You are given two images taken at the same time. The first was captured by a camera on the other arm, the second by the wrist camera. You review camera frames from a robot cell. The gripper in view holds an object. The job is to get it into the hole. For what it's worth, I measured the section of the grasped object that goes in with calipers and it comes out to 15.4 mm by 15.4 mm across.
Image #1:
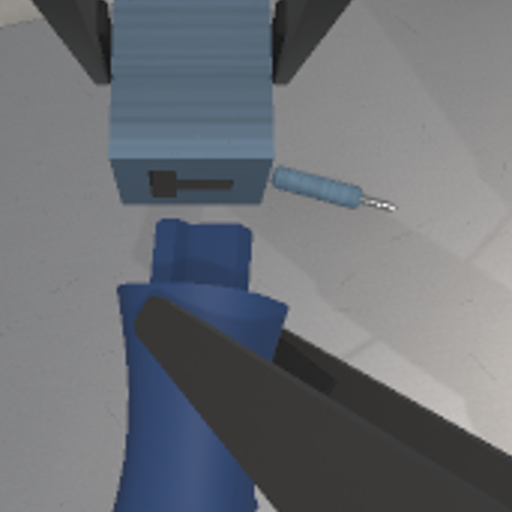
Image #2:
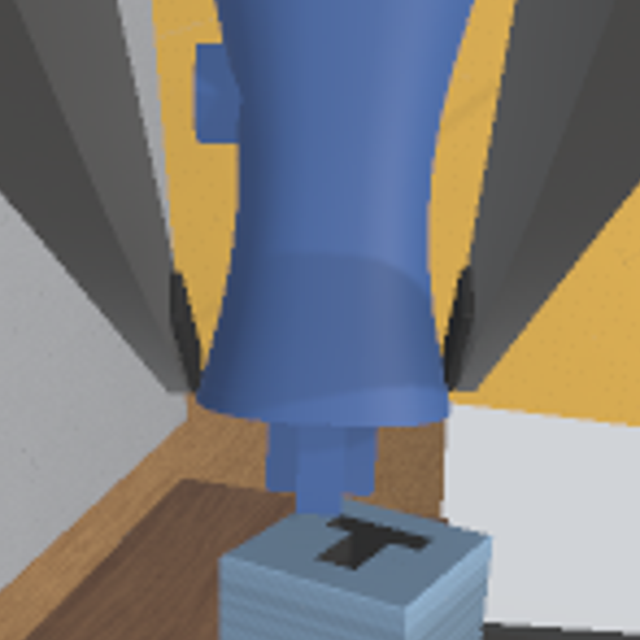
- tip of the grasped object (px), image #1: (210, 227)
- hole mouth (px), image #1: (191, 184)
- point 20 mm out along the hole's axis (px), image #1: (191, 288)
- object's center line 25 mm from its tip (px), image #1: (199, 357)
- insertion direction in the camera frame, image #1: [0.00, -0.96, 0.28]
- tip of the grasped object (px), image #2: (319, 499)
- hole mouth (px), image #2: (361, 544)
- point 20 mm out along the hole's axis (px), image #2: (369, 410)
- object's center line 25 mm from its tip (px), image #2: (327, 318)
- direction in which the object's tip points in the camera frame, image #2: [-0.05, 0.94, 0.35]
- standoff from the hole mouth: 7.0 mm
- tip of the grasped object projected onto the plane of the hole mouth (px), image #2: (317, 544)
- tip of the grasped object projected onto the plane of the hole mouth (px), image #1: (210, 192)

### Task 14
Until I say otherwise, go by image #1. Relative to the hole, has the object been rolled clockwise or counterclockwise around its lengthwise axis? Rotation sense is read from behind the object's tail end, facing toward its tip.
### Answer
counterclockwise

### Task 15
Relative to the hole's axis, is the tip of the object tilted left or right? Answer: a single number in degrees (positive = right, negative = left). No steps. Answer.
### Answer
5

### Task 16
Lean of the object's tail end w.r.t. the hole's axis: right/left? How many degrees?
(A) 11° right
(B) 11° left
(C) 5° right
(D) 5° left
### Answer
D

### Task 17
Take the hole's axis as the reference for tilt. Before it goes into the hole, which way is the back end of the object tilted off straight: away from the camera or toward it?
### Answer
The back end is tilted 2° away from the camera.

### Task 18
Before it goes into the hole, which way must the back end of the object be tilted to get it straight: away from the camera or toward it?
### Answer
The back end must be tilted 2° toward the camera.

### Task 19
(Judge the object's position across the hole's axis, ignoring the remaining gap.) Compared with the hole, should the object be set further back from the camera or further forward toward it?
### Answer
Further forward

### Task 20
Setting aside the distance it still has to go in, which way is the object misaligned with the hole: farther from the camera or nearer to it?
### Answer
Farther
